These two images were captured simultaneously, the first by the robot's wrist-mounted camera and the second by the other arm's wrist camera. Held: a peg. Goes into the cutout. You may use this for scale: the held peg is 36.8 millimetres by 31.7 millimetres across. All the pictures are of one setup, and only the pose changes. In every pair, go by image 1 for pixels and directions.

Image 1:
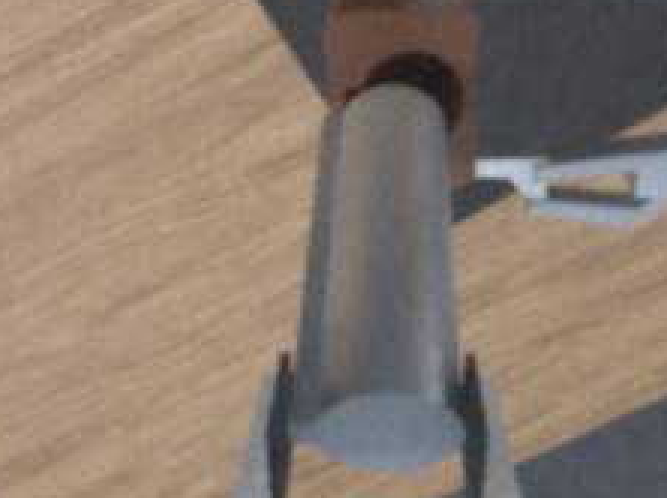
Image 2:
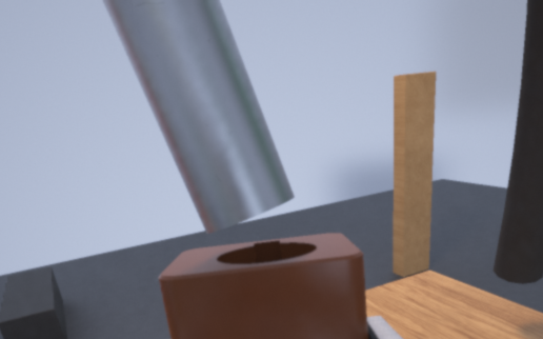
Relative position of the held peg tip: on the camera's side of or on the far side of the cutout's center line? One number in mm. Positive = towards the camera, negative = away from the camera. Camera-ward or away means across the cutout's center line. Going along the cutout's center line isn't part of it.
-4

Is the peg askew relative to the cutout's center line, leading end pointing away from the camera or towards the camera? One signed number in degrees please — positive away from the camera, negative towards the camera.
-15.3

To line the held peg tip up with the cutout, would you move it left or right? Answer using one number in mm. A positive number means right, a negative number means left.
+7

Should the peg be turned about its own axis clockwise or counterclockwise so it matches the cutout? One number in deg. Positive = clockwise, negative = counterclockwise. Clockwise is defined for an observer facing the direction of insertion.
-2.6
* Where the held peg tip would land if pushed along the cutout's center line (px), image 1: (392, 113)
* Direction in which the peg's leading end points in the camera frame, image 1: [0.01, -0.68, 0.73]

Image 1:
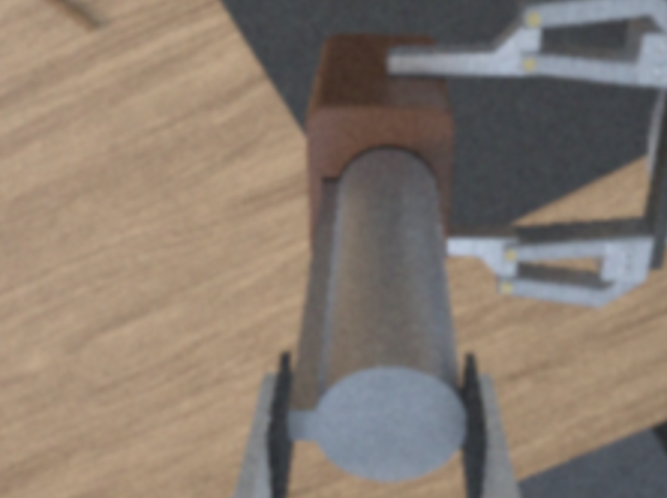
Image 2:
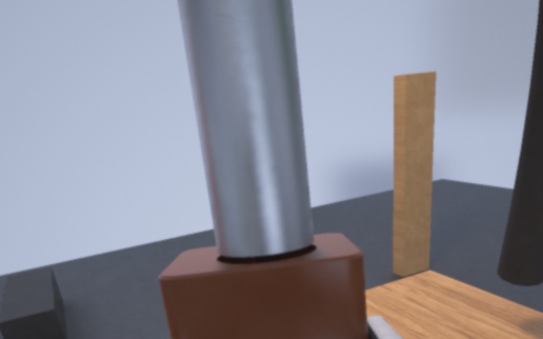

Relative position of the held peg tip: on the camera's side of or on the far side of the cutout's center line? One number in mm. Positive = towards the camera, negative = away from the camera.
0

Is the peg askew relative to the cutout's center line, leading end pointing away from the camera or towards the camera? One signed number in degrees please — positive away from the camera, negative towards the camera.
0.0

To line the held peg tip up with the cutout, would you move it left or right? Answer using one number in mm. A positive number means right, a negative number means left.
0

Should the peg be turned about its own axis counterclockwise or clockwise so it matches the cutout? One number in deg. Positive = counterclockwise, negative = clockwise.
0.0
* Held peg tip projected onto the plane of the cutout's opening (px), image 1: (387, 190)
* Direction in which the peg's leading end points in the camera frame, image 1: [-0.01, -0.46, 0.89]
